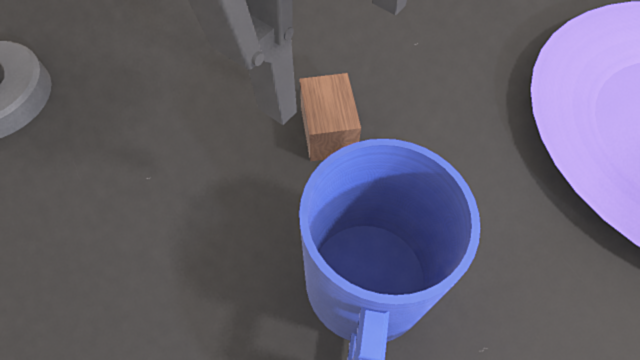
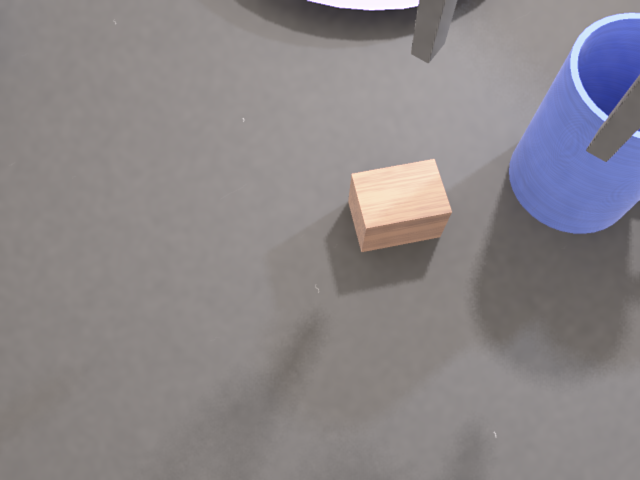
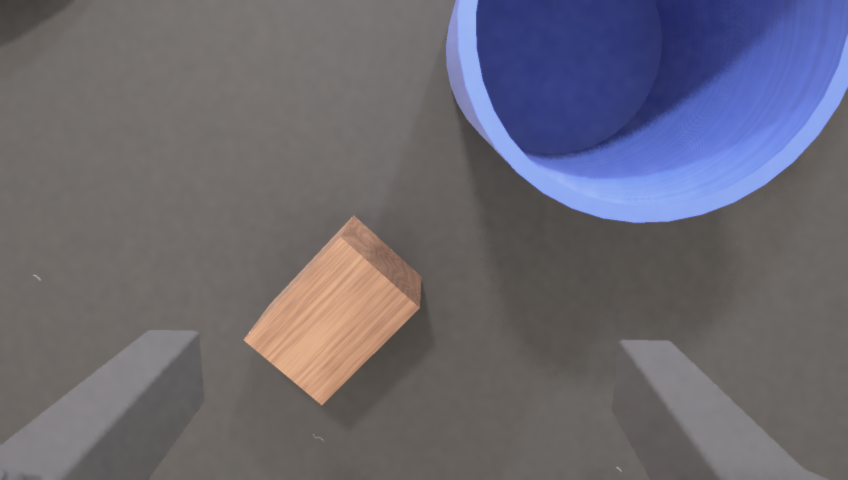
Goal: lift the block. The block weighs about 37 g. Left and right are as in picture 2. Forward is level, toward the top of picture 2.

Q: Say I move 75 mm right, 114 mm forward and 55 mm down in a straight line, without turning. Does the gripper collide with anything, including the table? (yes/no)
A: yes
